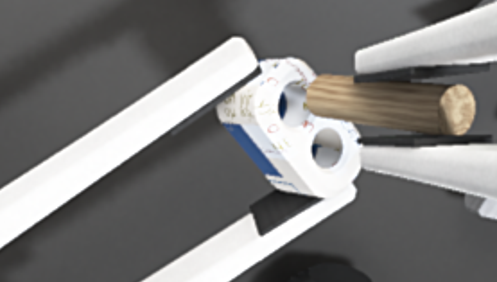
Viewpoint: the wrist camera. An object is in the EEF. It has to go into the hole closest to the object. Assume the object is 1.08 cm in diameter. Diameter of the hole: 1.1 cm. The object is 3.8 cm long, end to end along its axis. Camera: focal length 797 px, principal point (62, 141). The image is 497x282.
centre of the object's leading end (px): (323, 96)
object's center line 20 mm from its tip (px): (387, 103)
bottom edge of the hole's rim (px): (296, 128)
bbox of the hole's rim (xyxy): [280, 84, 314, 128]
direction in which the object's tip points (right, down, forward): [-0.42, -0.13, 0.90]
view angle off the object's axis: 43 degrees
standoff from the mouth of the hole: 5 mm
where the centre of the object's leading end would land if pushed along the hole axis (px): (307, 96)
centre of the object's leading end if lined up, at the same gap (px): (312, 106)

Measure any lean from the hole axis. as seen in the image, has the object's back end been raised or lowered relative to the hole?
it's been lowered.

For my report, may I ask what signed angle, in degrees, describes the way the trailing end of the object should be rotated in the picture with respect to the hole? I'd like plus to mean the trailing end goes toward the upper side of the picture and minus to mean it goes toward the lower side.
+4°

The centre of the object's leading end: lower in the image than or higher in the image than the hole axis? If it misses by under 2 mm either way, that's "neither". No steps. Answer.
higher

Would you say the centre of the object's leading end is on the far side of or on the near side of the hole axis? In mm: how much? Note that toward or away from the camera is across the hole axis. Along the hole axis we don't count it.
3 mm to the far side

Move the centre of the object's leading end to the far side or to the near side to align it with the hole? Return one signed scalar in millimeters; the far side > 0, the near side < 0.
-3
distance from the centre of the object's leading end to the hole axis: 4 mm
